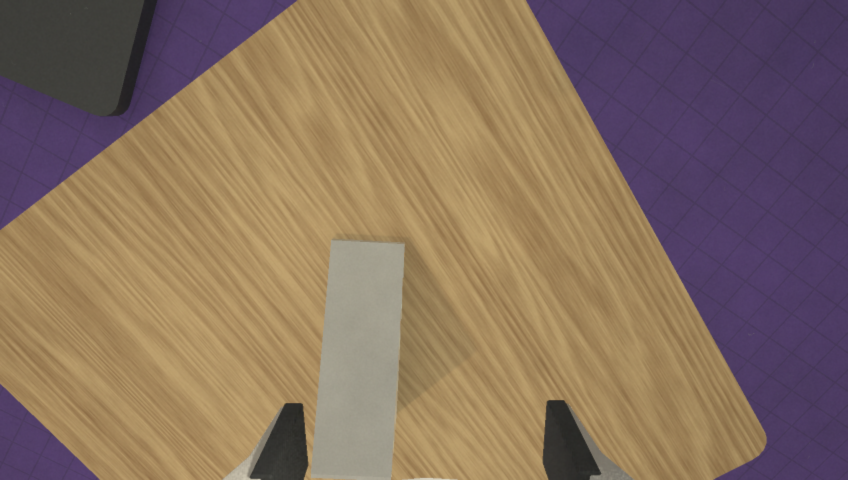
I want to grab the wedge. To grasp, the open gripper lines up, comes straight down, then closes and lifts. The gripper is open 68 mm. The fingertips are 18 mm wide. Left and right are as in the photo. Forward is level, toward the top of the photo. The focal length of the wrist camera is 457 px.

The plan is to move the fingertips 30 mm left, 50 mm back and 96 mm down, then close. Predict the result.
It's held firmly, and lifts cleanly.

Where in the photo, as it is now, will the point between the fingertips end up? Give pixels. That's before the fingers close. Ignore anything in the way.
(366, 392)

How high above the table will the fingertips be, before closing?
9 mm

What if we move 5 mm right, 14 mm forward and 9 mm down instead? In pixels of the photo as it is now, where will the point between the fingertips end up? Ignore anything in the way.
(441, 373)

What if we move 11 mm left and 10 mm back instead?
(387, 461)
